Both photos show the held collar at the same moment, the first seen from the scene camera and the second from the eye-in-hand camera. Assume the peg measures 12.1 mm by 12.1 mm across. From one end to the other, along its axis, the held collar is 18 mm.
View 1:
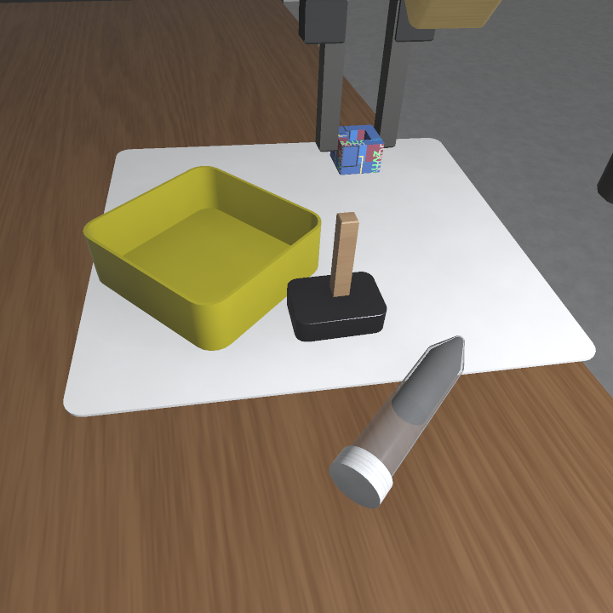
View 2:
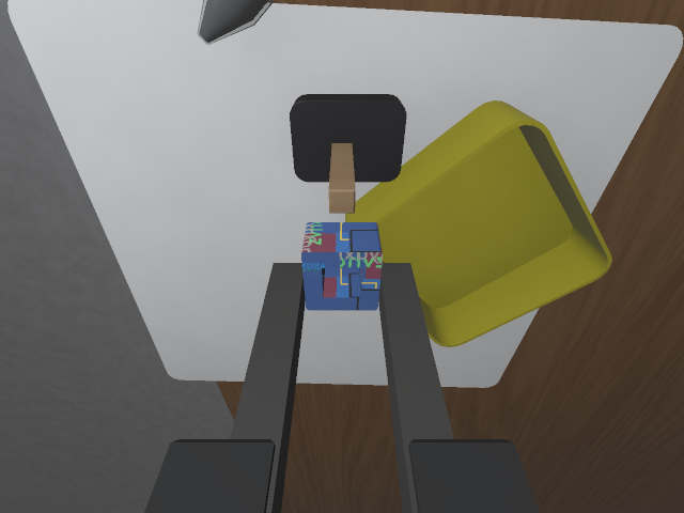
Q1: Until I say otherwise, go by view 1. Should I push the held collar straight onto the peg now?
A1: Yes. It's lined up and straight, so guide it straight on.
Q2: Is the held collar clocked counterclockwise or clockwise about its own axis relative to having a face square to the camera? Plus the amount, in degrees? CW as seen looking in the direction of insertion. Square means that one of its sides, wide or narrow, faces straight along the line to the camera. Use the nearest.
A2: 19° counterclockwise
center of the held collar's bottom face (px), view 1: [354, 163]
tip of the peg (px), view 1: [347, 216]
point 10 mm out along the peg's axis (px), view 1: [349, 203]
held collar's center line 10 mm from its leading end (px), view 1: [356, 148]
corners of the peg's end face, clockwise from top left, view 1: [338, 213], [353, 211], [357, 220], [342, 222]
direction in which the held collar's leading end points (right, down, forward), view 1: [-0.04, 0.71, 0.70]
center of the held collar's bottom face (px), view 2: [342, 251]
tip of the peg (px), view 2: [342, 202]
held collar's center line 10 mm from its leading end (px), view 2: [342, 267]
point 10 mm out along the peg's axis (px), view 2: [342, 213]
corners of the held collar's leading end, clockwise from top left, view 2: [306, 221], [378, 221], [373, 276], [310, 276]
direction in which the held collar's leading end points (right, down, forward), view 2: [0.00, -0.60, 0.80]
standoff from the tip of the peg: 38.5 mm
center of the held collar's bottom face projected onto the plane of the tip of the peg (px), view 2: [342, 202]
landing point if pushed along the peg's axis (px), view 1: [348, 217]
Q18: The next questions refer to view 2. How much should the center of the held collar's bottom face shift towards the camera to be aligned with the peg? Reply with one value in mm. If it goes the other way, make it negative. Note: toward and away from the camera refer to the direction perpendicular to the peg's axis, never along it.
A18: -0.1
